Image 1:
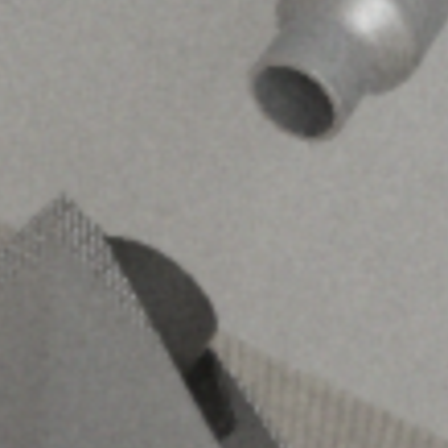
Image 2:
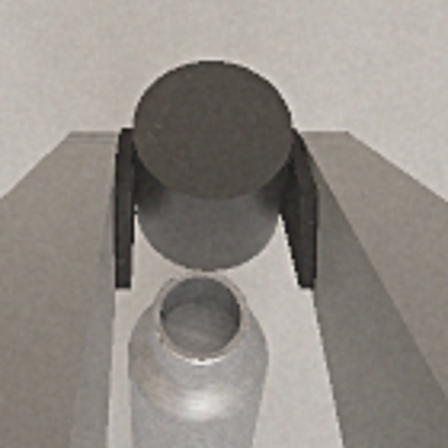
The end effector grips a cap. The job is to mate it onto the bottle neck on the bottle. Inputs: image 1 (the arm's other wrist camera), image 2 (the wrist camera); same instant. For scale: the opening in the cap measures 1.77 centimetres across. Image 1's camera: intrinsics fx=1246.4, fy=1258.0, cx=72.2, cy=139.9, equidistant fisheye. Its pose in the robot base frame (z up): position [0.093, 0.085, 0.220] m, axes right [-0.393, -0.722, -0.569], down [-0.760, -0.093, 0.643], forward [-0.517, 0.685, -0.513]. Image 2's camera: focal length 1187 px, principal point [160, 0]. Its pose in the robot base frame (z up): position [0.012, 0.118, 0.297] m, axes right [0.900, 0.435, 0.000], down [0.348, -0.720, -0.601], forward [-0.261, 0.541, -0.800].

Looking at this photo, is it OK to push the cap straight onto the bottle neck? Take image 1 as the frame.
Yes. It's lined up and straight, so push it straight on.
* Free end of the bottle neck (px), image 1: [294, 101]
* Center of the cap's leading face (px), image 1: [153, 291]
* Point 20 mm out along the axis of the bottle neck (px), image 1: [230, 187]
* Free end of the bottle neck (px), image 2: [200, 314]
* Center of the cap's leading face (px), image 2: [207, 204]
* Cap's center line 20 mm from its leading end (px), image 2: [212, 135]
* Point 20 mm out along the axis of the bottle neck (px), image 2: [204, 266]
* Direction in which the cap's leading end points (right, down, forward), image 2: [0.00, 0.60, 0.80]
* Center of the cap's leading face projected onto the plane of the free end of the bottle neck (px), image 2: [199, 314]
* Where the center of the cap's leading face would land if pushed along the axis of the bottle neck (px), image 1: [294, 102]
